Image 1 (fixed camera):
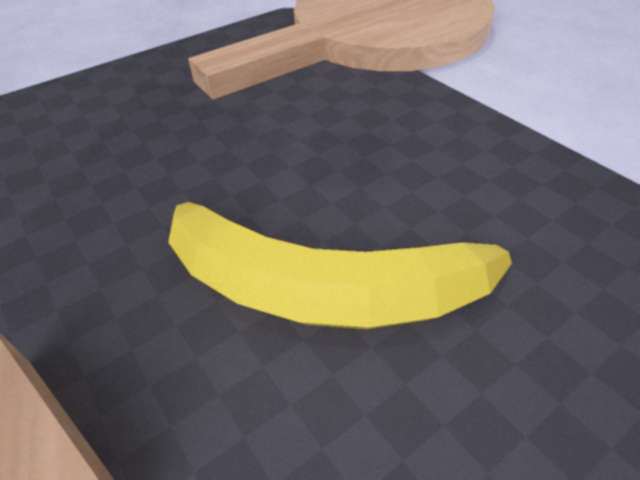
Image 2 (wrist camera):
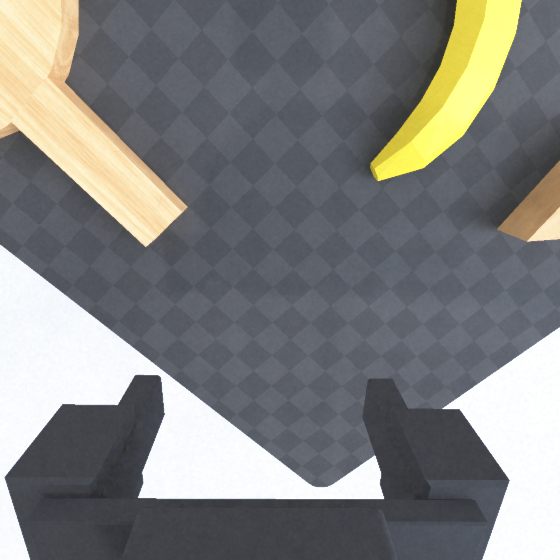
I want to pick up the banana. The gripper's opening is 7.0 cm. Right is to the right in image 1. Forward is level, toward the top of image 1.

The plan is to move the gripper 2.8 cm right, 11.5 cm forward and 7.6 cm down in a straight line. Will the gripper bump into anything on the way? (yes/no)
no
